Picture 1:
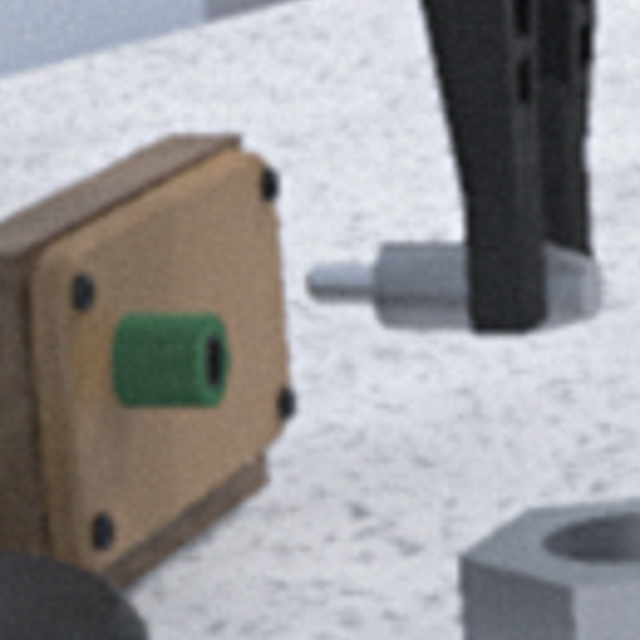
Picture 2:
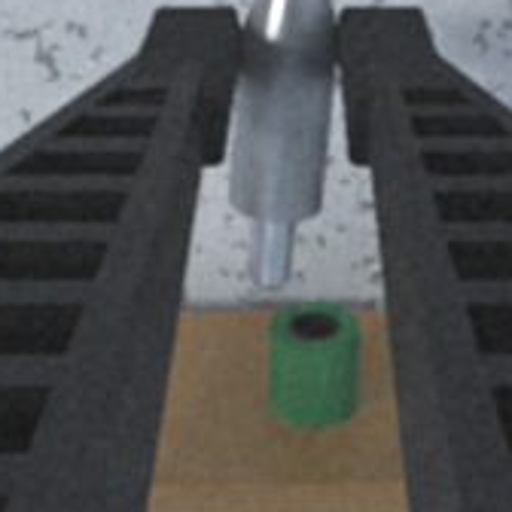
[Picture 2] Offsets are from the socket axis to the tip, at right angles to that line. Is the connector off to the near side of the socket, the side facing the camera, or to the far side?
near
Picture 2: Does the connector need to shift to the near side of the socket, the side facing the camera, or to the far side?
far
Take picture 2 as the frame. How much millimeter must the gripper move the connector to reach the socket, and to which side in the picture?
5.9 mm to the right
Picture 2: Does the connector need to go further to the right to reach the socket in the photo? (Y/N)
Y
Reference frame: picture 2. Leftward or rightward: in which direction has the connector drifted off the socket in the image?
Leftward
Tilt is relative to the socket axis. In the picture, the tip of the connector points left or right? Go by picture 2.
left
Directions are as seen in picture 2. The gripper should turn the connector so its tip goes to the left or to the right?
So the tip goes to the right.
